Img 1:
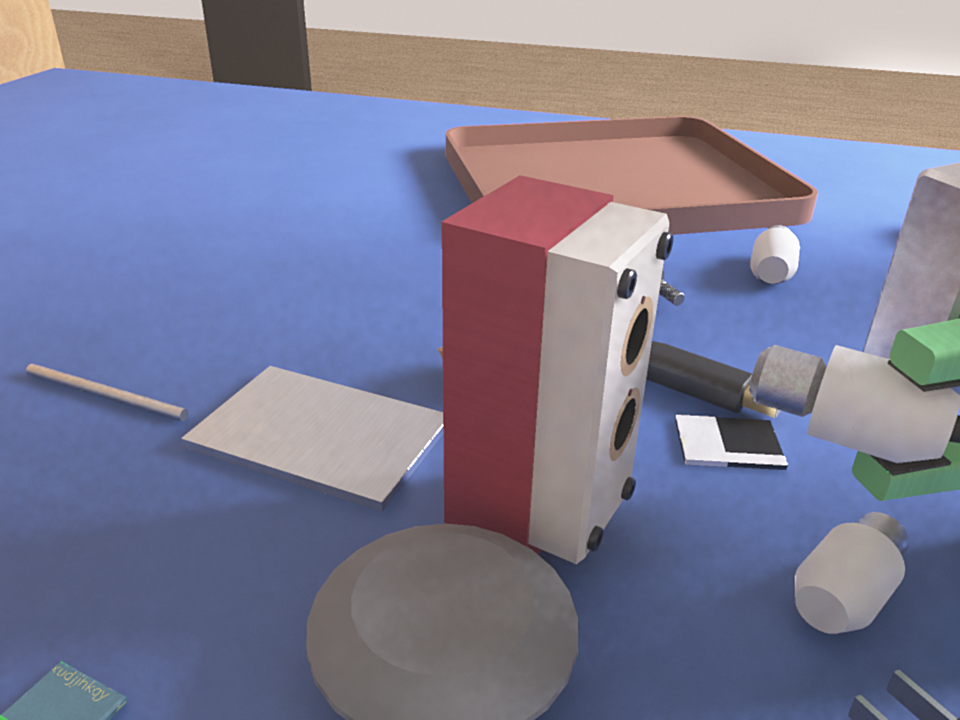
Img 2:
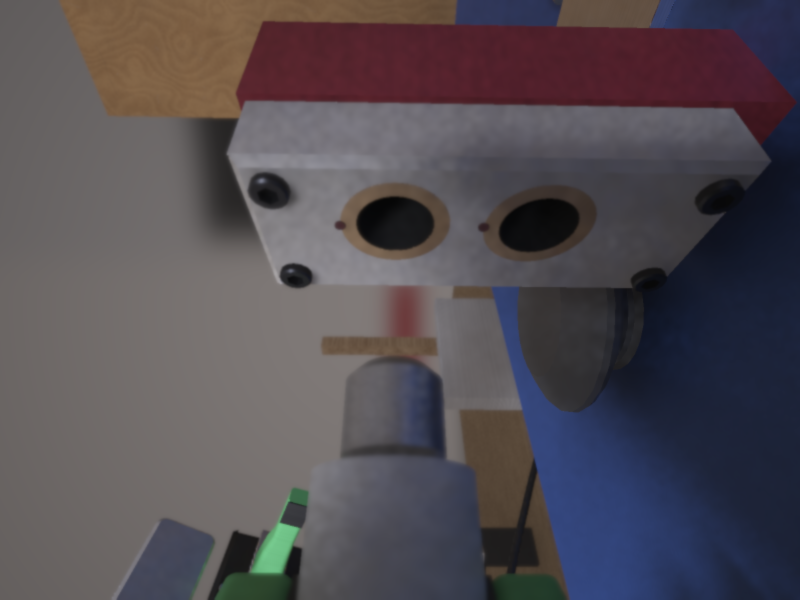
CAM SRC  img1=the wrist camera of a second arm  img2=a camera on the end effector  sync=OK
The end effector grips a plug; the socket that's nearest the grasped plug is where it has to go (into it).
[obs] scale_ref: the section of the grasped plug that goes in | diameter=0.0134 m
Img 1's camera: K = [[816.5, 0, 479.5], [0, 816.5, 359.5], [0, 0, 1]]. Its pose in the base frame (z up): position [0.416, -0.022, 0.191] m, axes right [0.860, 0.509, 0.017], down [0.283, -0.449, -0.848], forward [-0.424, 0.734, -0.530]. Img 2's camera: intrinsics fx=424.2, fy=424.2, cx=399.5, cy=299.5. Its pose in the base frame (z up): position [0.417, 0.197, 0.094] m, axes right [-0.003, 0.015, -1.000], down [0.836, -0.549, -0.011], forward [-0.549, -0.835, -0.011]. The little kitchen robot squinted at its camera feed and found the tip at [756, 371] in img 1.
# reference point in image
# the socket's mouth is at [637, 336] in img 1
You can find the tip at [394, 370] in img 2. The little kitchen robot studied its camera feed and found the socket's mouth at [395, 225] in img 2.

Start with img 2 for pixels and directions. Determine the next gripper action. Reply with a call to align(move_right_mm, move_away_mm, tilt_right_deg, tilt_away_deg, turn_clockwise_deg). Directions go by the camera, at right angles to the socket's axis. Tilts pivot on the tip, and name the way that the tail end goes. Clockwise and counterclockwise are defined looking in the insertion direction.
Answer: align(-0.2, 0.0, 0, 0, 0)
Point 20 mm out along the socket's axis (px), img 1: [720, 360]
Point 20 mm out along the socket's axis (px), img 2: [394, 322]
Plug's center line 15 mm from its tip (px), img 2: [393, 483]
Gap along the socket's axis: 28 mm
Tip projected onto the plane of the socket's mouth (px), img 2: [396, 225]
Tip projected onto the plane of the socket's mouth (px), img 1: [637, 337]
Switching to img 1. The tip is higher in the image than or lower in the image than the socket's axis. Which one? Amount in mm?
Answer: 0 mm
